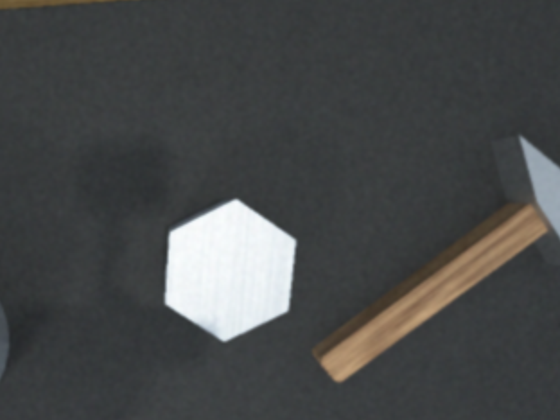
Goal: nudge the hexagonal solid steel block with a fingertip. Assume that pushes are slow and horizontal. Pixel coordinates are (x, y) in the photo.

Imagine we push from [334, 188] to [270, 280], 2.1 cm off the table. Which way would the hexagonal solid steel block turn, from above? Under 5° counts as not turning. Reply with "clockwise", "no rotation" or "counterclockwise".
clockwise
